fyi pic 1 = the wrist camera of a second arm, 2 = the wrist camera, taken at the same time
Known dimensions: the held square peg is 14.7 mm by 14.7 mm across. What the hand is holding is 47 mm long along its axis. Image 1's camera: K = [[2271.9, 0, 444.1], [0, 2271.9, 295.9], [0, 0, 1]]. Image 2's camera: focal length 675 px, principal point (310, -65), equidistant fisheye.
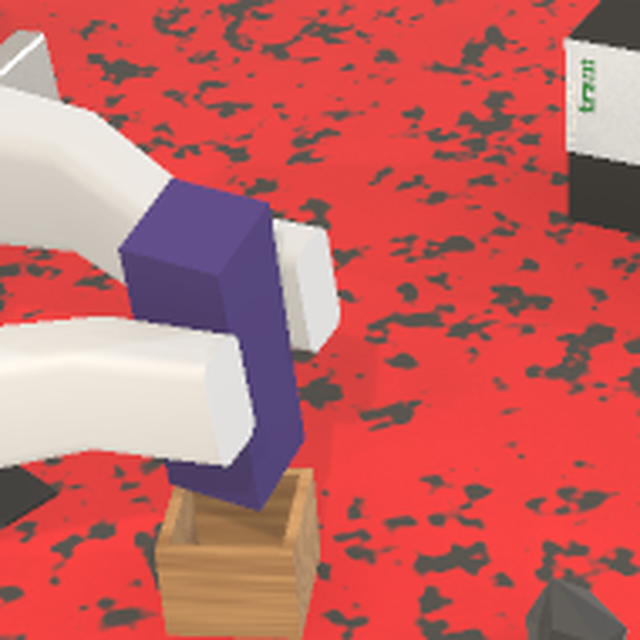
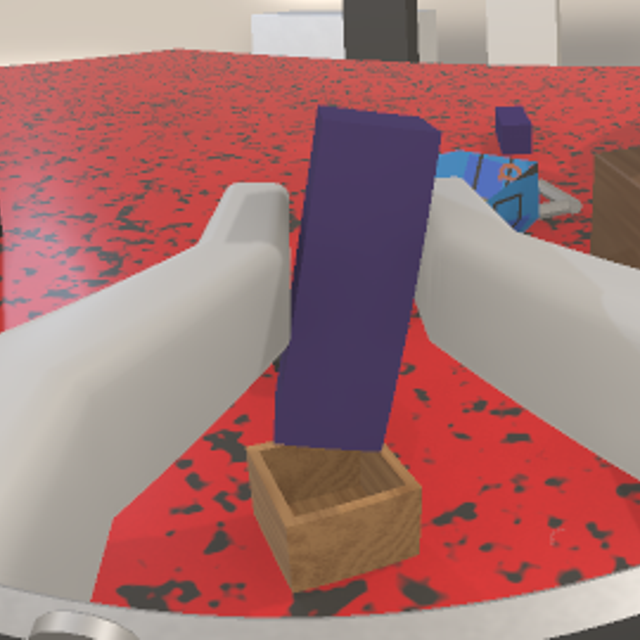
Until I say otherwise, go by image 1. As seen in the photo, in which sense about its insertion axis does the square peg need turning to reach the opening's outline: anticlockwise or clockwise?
anticlockwise
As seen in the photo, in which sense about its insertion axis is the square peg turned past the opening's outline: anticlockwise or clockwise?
clockwise
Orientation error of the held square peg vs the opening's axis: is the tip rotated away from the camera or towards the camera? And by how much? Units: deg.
Away, 11 degrees
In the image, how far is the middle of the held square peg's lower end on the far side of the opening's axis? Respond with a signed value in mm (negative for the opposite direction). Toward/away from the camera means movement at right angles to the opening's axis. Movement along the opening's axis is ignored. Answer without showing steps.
0
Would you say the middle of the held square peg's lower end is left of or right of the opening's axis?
Right
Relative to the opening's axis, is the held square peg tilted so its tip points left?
No
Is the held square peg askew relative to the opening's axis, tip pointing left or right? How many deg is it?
Right, 2 degrees
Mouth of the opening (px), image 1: (235, 509)
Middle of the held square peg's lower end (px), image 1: (237, 461)
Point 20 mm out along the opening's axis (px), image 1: (221, 399)
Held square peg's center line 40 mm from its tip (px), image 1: (201, 262)
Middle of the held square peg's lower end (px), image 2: (325, 421)
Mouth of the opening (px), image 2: (329, 469)
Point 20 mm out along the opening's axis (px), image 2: (324, 365)
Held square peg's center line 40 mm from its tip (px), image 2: (368, 167)
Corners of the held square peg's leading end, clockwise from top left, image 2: (275, 391), (369, 400), (381, 451), (273, 443)
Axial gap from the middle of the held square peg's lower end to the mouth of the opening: 9 mm
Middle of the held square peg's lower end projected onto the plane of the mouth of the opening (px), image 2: (327, 464)
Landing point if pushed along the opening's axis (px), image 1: (243, 509)
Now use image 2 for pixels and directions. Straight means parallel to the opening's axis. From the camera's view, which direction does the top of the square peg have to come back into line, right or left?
Left
